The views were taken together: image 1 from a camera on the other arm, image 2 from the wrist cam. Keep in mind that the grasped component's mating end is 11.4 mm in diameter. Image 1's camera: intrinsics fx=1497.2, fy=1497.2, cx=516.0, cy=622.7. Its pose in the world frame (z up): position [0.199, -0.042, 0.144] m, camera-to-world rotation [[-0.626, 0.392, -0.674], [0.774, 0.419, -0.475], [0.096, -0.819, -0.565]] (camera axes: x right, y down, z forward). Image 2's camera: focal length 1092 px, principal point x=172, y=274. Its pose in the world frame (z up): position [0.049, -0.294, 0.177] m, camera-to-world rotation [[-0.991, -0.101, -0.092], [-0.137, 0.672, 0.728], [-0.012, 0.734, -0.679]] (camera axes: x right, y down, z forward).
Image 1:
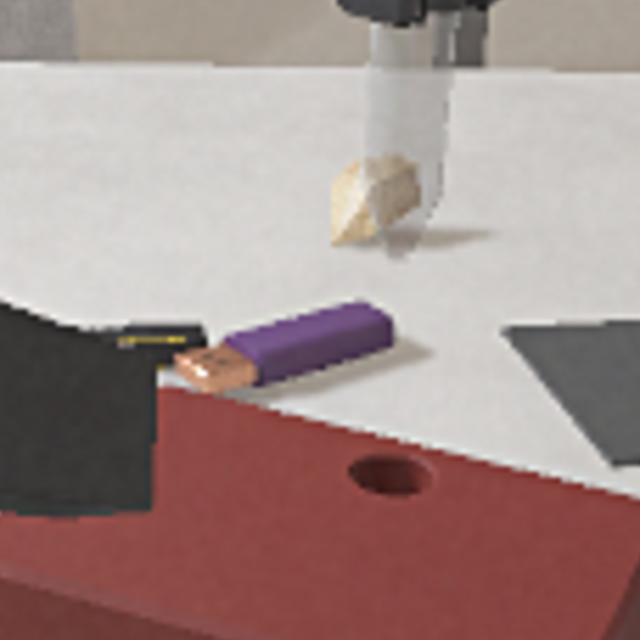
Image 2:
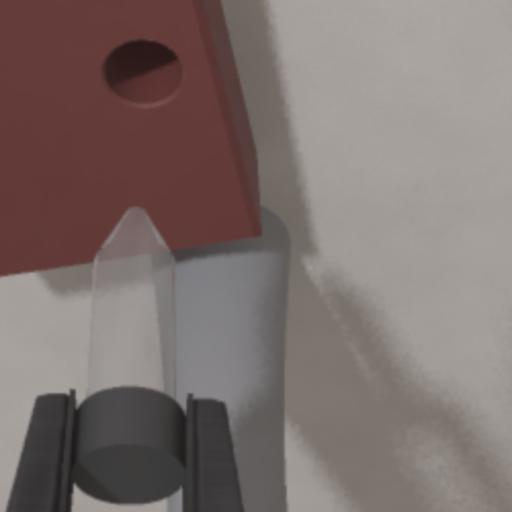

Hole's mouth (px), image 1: x=393, y=473
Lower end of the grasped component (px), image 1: x=396, y=258
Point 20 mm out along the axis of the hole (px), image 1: x=400, y=358
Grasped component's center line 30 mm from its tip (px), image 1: x=412, y=47
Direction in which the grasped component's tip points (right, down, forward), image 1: [-0.11, 0.82, 0.56]
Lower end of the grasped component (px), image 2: x=136, y=213
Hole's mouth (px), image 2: x=143, y=74
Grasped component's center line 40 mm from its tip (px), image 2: x=129, y=445
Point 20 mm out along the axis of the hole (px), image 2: x=139, y=152
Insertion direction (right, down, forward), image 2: [0.01, -0.73, 0.68]
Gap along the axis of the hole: 35.5 mm
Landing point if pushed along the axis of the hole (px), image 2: x=143, y=67
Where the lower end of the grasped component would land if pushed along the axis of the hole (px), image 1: x=385, y=470

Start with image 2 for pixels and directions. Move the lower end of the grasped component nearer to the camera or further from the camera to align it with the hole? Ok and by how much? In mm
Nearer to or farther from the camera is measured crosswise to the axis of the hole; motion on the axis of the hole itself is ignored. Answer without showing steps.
Further, 1.6 mm

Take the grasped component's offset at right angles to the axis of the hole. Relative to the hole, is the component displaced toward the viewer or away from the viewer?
Toward the viewer

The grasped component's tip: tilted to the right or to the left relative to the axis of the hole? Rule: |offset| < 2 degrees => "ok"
ok

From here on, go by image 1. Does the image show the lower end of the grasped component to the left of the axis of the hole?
Yes
